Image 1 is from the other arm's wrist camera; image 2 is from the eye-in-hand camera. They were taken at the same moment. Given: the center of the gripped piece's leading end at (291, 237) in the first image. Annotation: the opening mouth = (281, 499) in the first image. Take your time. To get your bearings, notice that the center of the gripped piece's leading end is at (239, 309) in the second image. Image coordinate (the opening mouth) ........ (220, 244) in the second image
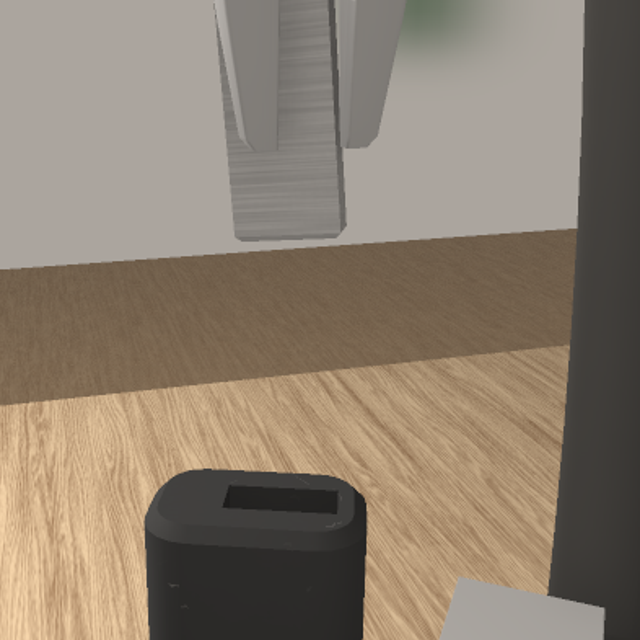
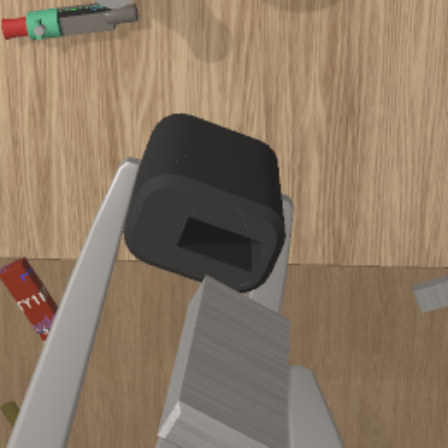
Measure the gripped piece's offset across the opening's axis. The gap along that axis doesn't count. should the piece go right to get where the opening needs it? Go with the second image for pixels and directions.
no
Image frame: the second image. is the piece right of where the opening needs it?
yes
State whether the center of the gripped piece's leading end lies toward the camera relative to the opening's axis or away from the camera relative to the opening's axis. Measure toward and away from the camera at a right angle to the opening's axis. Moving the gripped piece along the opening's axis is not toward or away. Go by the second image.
Toward
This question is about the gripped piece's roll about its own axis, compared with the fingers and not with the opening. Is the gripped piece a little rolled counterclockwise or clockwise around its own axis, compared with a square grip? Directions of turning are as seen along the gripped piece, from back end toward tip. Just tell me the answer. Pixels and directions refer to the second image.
Clockwise
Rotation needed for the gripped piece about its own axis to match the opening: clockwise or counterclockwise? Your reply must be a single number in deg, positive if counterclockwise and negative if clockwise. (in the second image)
+7
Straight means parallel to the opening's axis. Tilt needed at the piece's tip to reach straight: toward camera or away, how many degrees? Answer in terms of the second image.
Toward, 2°
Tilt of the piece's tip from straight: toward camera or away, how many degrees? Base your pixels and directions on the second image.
Away, 2°
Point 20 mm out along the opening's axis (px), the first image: (282, 370)
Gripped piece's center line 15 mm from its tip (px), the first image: (284, 131)
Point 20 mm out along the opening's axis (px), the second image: (218, 298)
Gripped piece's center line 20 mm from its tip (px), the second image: (229, 383)
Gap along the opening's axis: 37 mm
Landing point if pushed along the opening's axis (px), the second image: (239, 206)
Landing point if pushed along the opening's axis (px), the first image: (289, 470)
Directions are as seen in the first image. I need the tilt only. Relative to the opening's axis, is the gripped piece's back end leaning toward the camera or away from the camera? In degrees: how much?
1° away
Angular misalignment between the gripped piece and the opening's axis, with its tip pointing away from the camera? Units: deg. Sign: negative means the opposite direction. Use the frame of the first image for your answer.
-1
